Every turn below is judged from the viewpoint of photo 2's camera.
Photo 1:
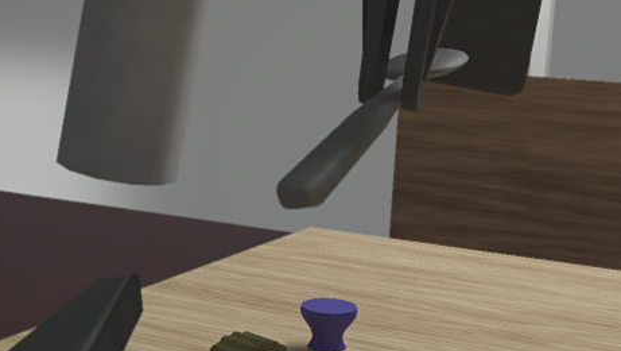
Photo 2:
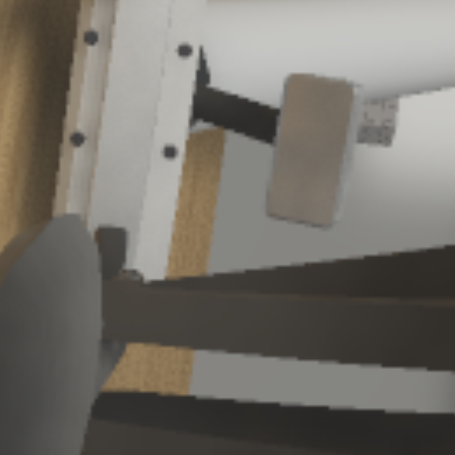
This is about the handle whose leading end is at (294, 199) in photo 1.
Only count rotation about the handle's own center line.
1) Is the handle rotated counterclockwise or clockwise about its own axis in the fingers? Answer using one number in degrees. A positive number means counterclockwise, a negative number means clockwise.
-13
